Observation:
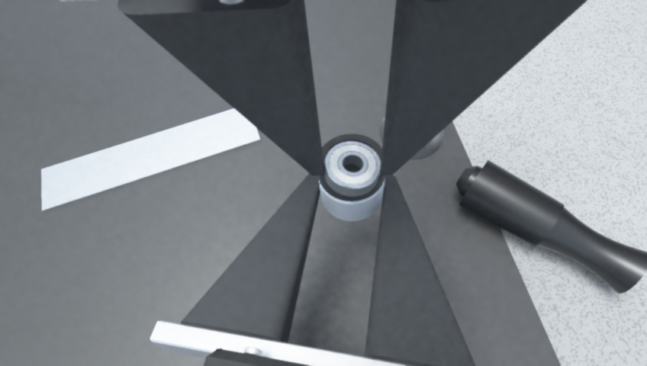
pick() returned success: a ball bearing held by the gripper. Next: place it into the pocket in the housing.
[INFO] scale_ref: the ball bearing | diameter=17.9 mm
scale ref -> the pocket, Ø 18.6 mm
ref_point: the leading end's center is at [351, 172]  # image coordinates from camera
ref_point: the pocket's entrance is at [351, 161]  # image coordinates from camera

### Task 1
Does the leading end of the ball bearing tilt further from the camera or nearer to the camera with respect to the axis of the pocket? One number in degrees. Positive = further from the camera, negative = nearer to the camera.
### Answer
0
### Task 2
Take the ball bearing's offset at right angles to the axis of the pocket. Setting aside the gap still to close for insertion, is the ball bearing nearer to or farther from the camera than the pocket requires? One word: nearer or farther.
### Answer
nearer
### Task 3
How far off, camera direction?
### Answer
5 mm too close to the camera.
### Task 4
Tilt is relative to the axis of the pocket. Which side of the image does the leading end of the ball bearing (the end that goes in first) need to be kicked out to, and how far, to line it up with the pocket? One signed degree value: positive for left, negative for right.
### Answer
-6°
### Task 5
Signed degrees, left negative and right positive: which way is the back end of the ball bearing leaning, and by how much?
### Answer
+6°
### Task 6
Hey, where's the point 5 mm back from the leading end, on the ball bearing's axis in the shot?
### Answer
[352, 164]
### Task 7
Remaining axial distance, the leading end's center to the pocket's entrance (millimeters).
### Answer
1 mm
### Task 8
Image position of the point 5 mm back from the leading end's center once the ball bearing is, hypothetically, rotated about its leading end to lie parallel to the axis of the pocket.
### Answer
[351, 164]
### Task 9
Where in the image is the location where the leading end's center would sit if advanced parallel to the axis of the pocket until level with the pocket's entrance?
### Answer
[351, 174]
